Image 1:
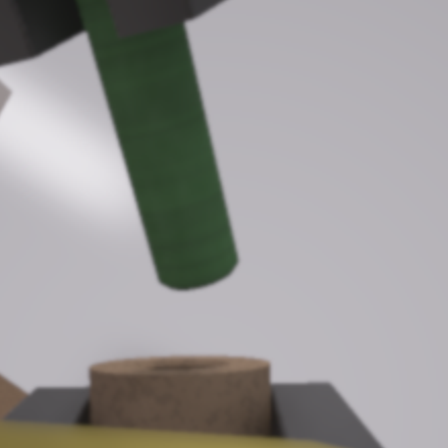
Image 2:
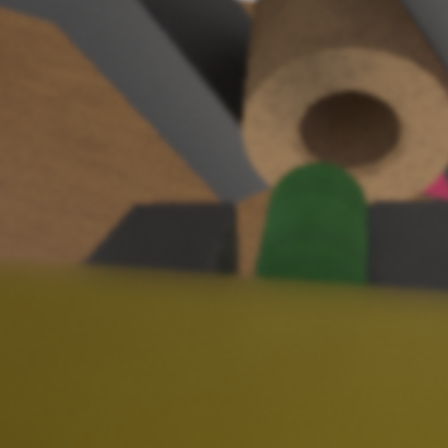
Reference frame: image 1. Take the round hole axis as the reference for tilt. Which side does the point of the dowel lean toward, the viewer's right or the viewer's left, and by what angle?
The viewer's right, 13°
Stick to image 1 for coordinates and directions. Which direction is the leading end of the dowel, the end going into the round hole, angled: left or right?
right
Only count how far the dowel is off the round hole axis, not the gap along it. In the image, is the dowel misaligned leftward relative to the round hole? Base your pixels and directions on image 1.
No
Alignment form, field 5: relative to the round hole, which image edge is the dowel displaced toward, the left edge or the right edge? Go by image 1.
Right edge
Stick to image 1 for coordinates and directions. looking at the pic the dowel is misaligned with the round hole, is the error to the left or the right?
to the right
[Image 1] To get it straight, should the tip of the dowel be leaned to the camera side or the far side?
Lean it 21° to the camera side.
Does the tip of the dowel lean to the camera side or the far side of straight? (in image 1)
It leans to the far side, by 21°.
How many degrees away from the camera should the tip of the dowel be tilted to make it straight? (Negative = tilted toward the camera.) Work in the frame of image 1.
-21°
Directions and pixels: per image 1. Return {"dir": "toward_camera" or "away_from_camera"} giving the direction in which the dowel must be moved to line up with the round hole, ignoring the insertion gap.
{"dir": "away_from_camera"}
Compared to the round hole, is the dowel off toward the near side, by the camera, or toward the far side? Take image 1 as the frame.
Toward the near side, 1.9 mm.
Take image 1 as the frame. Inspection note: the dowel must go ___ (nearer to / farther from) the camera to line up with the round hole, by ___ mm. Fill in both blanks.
Farther from, 1.9 mm
